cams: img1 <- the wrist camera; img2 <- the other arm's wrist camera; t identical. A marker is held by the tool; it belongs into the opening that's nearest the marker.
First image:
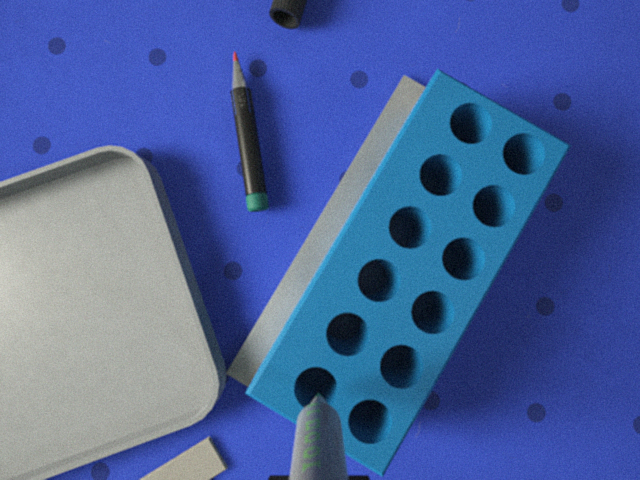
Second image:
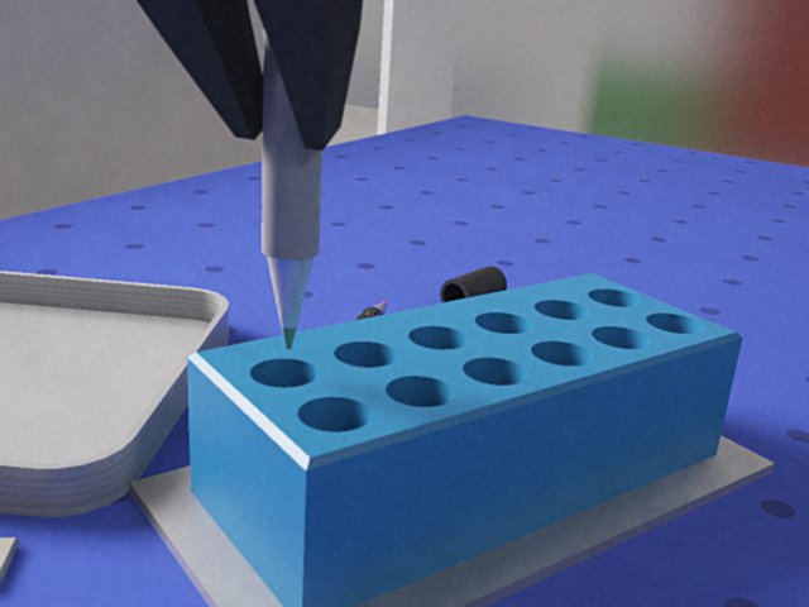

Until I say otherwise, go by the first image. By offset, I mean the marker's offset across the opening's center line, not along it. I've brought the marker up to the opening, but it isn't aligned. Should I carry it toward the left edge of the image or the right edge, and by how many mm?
The left edge, 1.3 mm

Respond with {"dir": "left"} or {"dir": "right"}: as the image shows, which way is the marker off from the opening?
{"dir": "right"}
